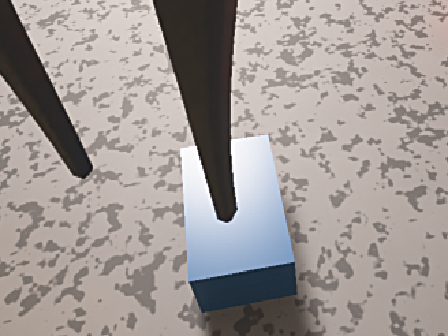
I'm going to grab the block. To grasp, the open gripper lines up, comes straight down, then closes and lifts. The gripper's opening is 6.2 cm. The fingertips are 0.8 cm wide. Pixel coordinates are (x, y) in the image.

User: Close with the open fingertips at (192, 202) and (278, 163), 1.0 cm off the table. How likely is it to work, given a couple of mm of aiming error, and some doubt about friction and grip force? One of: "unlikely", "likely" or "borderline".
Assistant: borderline
